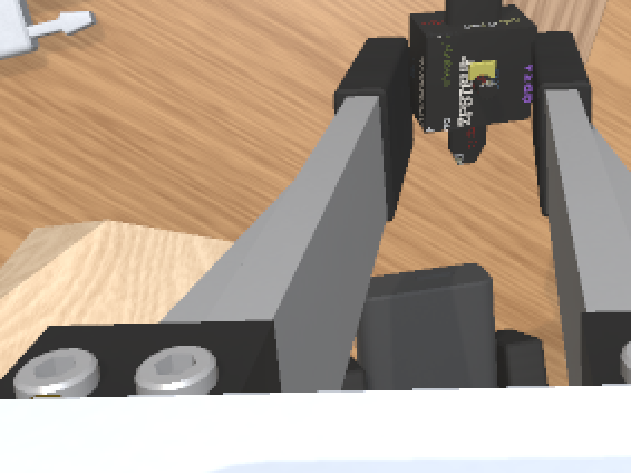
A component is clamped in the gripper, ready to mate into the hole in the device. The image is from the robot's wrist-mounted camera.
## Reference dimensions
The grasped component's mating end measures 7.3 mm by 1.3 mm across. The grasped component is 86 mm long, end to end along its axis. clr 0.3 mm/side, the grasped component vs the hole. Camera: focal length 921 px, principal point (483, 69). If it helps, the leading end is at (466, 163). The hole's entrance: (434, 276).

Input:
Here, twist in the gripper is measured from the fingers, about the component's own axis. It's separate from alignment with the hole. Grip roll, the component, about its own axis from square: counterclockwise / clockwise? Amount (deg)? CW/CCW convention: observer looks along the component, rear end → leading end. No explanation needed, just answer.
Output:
21 degrees counterclockwise
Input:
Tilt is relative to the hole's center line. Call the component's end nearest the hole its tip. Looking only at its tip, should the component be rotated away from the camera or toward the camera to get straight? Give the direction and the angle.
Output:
Toward the camera, 19°
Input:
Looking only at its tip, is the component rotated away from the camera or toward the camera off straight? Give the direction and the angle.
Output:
Away from the camera, 19°
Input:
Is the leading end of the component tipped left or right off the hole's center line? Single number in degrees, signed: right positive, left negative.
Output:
-4
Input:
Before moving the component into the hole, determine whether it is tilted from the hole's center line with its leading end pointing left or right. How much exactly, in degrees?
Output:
4 degrees left
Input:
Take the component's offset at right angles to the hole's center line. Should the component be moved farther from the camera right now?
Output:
Yes
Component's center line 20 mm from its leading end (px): (470, 65)
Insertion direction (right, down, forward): [0.05, 0.99, 0.13]
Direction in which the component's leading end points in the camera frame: [-0.05, 0.90, 0.43]
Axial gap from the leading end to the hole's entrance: 23.5 mm
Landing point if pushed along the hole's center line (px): (472, 284)
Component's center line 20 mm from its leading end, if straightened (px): (460, 56)
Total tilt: 19 degrees
